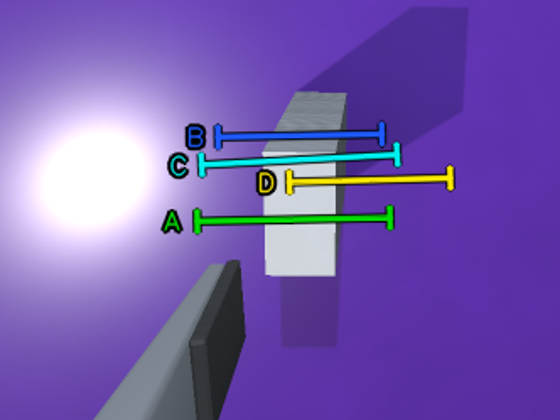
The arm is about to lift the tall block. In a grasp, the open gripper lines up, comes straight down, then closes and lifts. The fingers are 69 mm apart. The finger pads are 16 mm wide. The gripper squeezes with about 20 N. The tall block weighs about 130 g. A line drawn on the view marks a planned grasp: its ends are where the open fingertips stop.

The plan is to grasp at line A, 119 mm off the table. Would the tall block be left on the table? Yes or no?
Yes
